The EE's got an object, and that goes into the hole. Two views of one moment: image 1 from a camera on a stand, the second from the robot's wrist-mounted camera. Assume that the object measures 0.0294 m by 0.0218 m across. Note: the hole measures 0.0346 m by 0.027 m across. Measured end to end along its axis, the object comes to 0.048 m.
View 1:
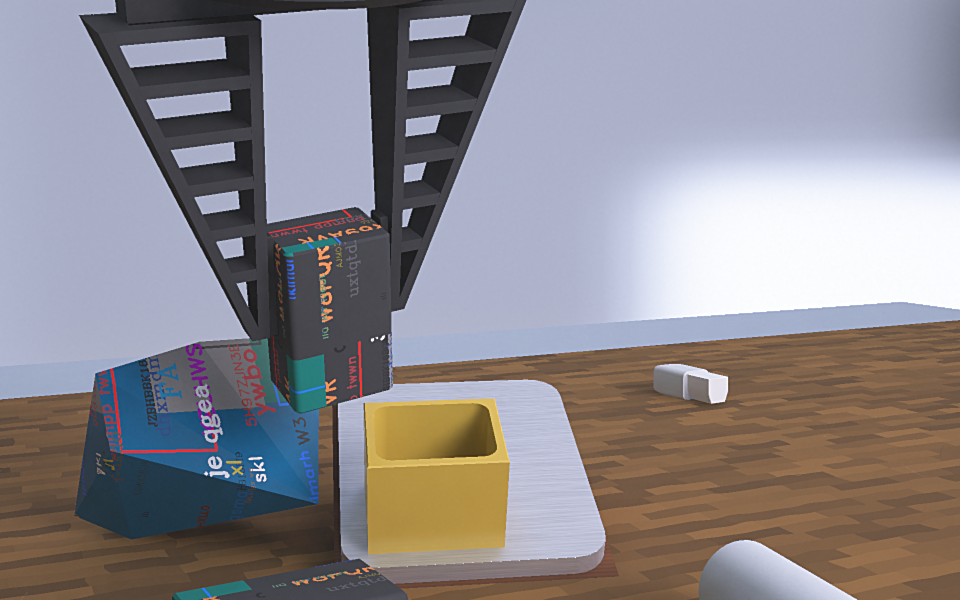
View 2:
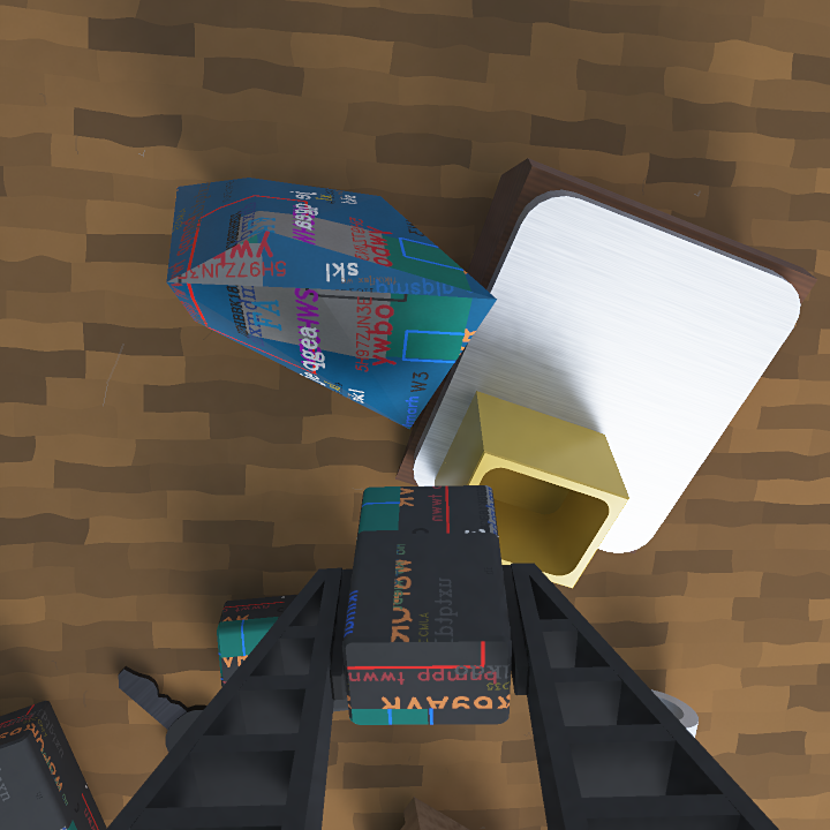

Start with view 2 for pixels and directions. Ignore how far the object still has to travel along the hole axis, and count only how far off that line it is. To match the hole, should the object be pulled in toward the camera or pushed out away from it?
Pushed out
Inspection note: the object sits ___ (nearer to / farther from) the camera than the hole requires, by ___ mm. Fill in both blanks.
Nearer to, 15.5 mm
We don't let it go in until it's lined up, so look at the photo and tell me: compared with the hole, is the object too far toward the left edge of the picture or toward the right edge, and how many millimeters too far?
Toward the left edge, 24.8 mm
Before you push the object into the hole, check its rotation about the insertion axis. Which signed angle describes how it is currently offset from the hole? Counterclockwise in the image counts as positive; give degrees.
+22°
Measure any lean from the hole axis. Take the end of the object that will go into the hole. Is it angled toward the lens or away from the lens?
Away from the lens
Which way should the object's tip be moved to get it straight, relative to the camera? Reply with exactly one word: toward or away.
toward
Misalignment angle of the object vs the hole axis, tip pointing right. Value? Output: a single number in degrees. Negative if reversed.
0
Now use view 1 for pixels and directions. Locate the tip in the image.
(331, 384)
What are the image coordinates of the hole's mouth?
(434, 430)
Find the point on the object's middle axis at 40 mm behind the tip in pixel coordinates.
(325, 256)
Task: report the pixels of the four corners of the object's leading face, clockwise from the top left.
(272, 379), (362, 356), (392, 389), (298, 414)
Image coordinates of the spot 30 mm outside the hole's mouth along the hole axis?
(436, 341)
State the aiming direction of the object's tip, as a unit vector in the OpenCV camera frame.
[-0.02, 0.89, 0.46]
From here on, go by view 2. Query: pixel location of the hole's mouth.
(530, 524)
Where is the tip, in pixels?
(428, 523)
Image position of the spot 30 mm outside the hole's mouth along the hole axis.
(547, 607)
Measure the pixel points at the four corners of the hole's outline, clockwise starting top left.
(489, 463), (615, 503), (568, 579), (448, 543)
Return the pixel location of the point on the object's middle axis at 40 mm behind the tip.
(428, 651)
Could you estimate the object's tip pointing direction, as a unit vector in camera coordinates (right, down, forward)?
[0.02, -0.47, 0.88]
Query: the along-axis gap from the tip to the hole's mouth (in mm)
15.8 mm
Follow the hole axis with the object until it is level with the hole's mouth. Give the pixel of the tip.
(428, 484)
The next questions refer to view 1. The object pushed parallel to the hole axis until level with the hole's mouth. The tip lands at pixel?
(333, 430)
